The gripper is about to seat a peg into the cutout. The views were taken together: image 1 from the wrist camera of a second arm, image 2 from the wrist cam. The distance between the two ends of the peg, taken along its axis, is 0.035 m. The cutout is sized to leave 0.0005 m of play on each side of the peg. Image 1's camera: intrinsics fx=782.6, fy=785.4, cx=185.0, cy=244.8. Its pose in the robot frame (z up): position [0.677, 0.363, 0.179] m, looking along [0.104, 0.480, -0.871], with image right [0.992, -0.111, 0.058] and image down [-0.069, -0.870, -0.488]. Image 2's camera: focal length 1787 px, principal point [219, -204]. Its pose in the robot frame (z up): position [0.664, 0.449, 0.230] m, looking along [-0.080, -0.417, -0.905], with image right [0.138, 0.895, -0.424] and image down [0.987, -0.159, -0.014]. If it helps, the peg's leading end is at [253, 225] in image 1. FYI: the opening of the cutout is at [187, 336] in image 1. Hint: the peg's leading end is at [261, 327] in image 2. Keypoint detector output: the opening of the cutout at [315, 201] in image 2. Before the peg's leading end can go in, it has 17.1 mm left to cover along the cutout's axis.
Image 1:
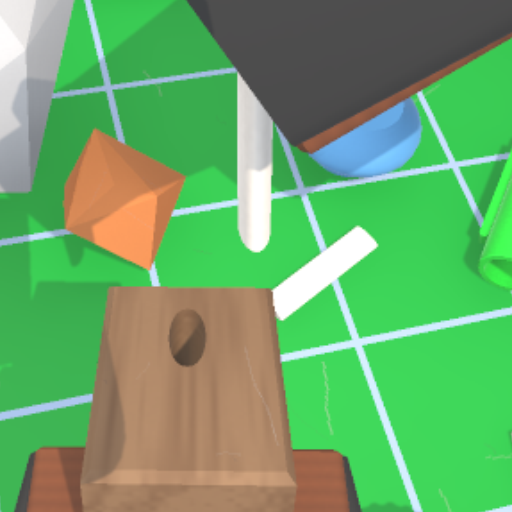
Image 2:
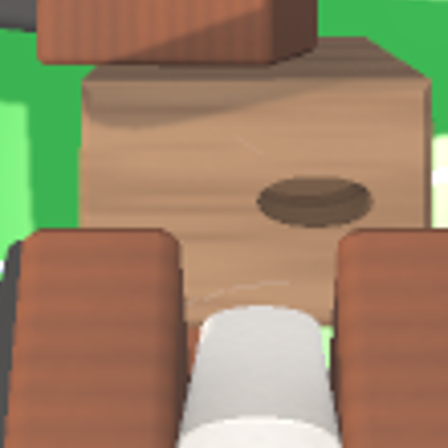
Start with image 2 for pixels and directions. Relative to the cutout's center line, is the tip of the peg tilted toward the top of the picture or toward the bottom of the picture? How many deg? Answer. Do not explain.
Down, 2.8 deg
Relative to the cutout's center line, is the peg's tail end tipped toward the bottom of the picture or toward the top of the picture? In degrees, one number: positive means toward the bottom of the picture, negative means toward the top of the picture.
-2.8
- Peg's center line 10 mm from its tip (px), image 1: [254, 123]
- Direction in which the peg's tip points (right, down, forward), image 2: [0.03, 0.13, 0.99]
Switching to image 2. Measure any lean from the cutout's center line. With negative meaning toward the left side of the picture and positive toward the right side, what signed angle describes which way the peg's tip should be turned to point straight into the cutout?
-1.6°
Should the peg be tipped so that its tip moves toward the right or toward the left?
Its tip should move toward the left.
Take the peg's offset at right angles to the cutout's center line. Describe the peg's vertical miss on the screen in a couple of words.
Too far down
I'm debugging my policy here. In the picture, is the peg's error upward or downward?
Downward
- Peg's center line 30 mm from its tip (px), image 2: [259, 426]
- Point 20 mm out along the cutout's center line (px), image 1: [188, 169]
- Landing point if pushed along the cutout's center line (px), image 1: [244, 368]
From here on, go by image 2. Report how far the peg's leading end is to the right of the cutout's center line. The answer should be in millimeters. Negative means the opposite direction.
-4.6
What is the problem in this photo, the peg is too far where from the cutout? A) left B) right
A
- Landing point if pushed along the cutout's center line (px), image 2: [255, 278]
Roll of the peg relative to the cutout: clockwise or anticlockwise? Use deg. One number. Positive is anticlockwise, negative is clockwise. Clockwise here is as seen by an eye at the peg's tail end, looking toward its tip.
0.0
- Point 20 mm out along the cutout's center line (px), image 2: [332, 246]
